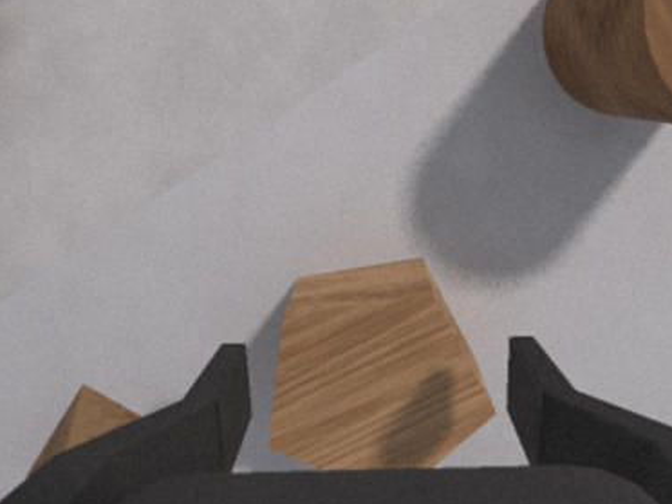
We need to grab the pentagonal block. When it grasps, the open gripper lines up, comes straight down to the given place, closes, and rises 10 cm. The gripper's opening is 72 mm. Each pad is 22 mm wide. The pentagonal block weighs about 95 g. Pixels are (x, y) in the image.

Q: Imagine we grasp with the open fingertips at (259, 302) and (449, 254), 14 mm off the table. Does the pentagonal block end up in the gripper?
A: Yes.
